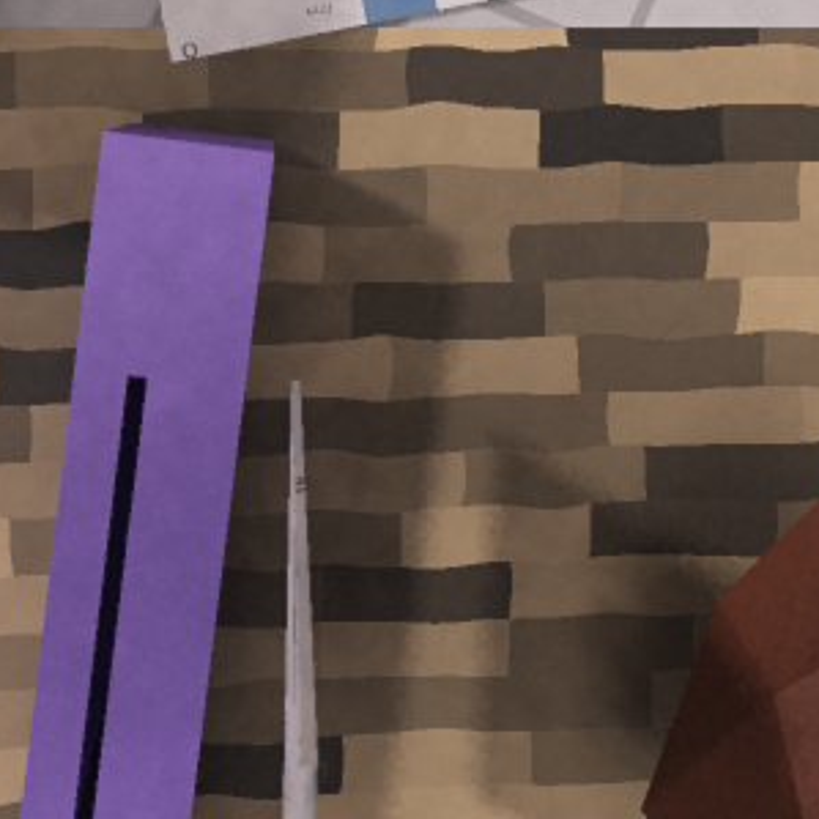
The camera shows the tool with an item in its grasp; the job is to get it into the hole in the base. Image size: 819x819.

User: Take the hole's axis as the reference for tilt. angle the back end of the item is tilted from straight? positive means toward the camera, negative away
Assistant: -2°

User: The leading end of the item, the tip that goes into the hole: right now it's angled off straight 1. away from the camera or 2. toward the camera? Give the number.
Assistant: 2

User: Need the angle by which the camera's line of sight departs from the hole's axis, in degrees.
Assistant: 21

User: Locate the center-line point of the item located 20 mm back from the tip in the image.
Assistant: (292, 685)

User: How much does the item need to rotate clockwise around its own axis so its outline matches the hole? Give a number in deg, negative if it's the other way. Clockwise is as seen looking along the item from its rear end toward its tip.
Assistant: 6

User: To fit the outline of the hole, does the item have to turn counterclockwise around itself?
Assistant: no

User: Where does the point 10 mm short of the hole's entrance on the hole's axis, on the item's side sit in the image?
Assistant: (99, 641)

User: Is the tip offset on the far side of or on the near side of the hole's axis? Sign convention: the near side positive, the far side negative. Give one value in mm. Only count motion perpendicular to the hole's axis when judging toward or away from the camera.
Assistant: 3.2

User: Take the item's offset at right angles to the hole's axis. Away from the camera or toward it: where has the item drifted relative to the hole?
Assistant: Toward it

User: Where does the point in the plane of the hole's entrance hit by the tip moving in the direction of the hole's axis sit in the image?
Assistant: (290, 600)

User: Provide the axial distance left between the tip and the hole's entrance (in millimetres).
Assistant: 2.1

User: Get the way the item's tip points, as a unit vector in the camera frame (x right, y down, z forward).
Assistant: [-0.06, -0.09, 0.99]

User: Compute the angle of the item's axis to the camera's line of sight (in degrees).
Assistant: 23

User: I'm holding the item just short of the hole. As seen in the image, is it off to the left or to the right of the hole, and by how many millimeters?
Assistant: To the right, 21.1 mm

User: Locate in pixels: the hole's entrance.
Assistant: (109, 607)

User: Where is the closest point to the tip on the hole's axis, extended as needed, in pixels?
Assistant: (107, 614)

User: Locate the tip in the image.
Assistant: (291, 606)
